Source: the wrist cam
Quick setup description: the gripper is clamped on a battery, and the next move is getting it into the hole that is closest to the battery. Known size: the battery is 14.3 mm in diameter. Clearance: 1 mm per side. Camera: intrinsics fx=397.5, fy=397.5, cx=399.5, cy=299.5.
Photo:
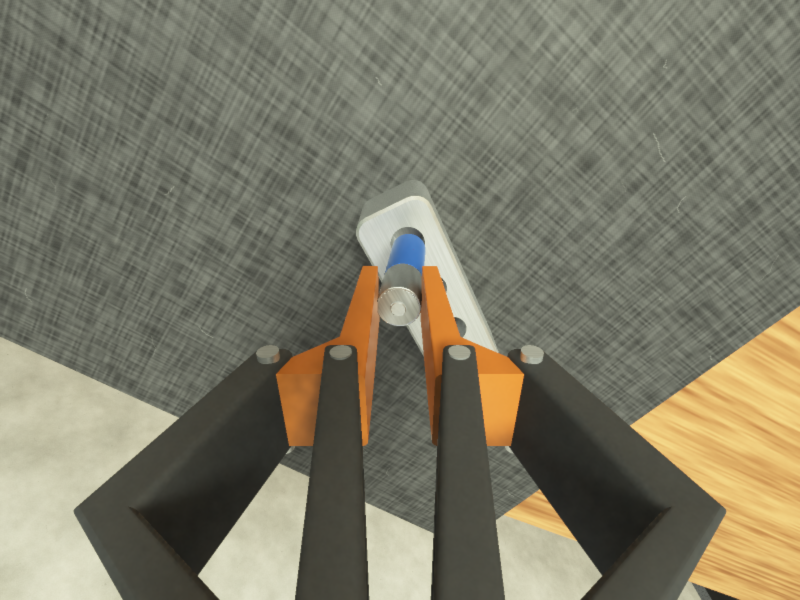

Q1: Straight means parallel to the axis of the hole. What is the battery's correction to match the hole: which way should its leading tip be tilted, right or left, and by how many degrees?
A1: Left, 5 degrees
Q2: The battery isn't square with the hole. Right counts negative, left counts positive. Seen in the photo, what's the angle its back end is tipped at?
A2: 5°
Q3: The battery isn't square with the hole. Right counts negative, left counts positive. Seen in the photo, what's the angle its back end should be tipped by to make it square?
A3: -5°
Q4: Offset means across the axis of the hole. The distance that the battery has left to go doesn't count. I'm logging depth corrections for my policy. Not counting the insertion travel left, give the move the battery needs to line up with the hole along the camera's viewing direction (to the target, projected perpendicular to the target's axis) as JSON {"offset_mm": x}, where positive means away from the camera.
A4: {"offset_mm": 4.7}
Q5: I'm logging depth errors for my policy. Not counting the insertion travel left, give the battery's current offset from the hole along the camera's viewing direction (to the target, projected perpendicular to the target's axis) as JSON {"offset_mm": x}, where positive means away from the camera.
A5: {"offset_mm": -4.7}
